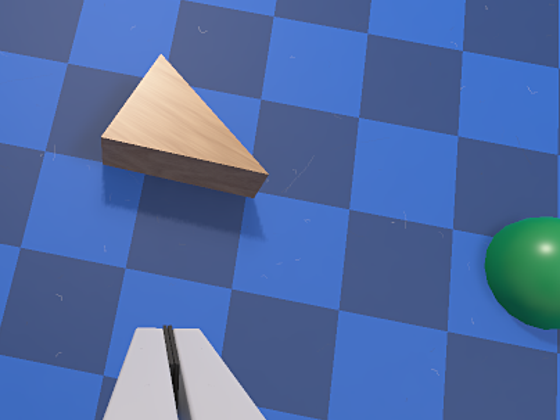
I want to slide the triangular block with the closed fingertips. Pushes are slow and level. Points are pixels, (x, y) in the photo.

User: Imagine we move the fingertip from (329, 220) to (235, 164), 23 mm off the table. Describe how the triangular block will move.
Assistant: It slides along with almost no turn.
